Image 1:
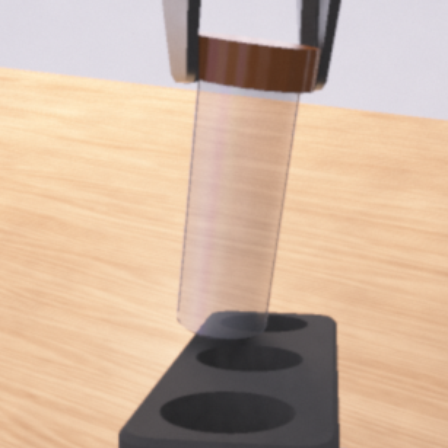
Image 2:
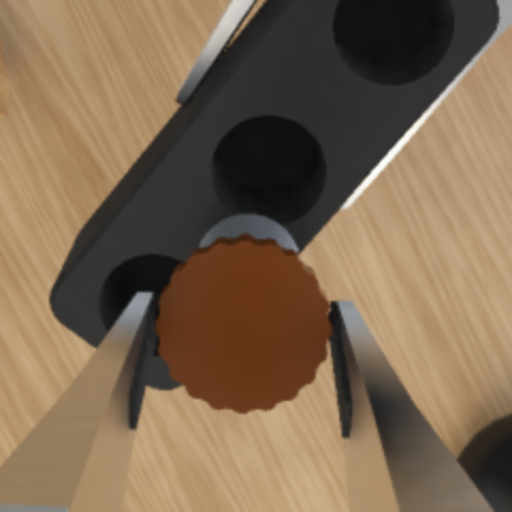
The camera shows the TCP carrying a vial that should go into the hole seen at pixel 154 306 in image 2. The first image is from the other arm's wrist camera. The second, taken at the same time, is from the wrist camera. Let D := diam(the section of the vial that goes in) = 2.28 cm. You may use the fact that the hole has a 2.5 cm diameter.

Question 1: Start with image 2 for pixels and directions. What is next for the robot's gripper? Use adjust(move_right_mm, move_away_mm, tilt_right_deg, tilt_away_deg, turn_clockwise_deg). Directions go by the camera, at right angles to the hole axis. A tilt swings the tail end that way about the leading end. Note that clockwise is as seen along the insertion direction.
adjust(-19.2, 14.2, 2, 11, 0)
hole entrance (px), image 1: (263, 322)
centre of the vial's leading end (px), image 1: (220, 324)
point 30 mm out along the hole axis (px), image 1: (267, 212)
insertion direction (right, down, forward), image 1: [-0.01, 0.95, 0.32]
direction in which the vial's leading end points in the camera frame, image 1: [-0.12, 0.87, 0.47]
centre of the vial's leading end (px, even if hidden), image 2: (247, 265)
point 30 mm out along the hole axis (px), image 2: (140, 363)
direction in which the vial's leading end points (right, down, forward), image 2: [0.02, -0.14, 0.99]
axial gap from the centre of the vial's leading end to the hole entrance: 3.7 mm
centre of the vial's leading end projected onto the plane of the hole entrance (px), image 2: (248, 259)
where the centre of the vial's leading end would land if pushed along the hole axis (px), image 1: (220, 338)
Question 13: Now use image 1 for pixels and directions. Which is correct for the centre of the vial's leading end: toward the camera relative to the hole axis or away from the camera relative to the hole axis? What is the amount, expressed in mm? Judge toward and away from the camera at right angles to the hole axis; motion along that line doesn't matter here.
toward, 21.0 mm
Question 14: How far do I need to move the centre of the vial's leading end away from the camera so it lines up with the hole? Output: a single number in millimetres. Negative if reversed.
+21.0
